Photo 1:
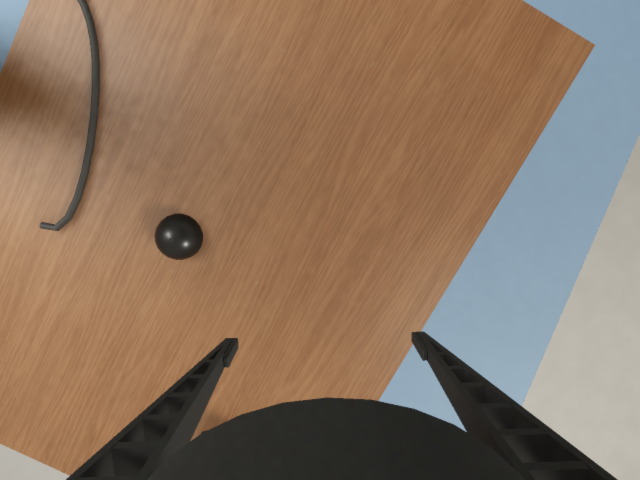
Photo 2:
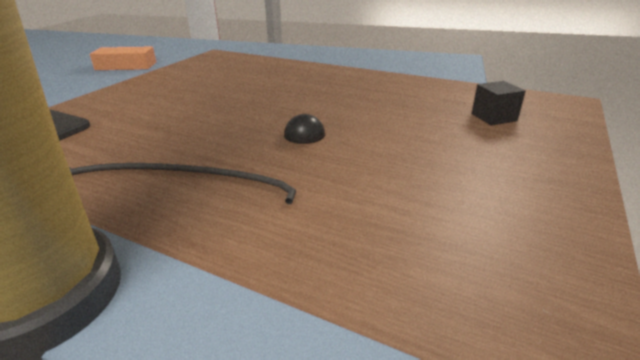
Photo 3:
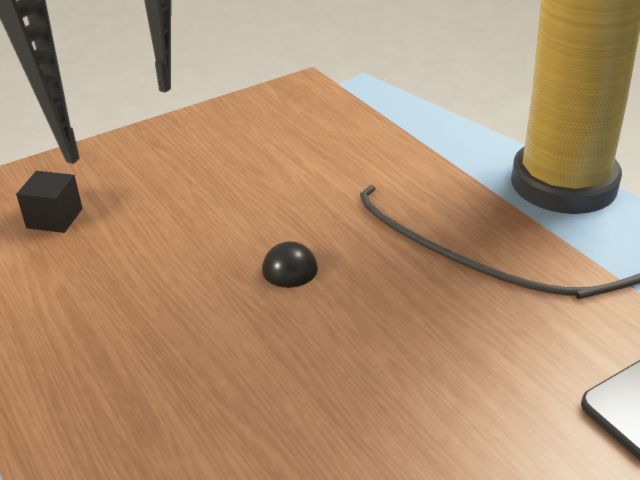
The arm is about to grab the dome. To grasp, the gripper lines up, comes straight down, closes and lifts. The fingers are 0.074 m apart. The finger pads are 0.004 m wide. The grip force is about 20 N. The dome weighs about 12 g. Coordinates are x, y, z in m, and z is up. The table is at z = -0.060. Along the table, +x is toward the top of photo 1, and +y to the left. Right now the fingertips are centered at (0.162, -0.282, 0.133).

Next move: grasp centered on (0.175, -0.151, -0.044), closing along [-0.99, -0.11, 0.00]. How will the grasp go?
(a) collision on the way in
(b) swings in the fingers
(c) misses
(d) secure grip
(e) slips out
e
